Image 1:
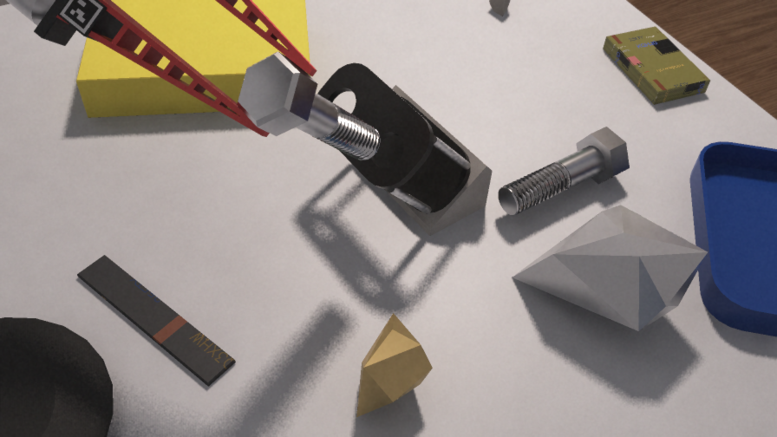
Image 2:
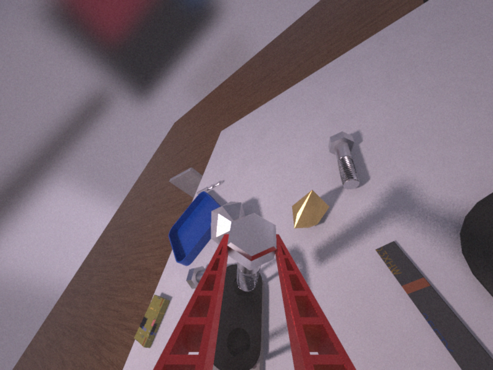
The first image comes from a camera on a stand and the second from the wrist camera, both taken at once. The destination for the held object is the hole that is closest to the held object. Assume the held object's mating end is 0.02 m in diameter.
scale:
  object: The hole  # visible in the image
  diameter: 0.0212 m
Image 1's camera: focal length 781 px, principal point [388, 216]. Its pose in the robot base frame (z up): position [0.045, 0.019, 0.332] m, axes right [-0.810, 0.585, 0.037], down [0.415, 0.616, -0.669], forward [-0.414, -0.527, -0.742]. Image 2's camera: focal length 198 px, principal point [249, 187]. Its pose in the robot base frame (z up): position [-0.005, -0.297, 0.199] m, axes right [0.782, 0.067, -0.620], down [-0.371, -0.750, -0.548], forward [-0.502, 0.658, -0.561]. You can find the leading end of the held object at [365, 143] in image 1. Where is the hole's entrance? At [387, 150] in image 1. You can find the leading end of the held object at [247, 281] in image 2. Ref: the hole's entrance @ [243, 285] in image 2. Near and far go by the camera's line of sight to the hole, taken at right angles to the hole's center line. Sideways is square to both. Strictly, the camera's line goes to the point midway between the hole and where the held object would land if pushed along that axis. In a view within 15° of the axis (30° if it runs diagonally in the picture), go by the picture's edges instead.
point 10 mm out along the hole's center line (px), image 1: [378, 144]
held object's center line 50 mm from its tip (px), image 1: [314, 115]
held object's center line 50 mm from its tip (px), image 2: [249, 259]
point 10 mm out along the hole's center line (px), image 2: [243, 282]
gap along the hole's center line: 17.7 mm
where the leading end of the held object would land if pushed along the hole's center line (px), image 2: [246, 286]
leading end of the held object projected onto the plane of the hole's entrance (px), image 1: [381, 154]
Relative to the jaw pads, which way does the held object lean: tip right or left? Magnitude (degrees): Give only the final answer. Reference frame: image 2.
left, 3°
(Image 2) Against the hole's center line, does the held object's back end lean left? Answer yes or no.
no
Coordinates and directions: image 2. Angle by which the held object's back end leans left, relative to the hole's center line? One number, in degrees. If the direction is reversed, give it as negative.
-2
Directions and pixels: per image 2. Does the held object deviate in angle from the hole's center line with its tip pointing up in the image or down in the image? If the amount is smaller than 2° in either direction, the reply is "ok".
down
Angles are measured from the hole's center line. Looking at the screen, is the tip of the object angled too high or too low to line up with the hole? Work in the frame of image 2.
Too low
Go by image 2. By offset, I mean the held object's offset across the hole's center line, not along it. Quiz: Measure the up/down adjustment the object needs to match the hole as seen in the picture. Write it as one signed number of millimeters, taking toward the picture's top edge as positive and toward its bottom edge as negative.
+1.2 mm
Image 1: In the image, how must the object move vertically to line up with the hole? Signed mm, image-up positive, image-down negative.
+3.6 mm
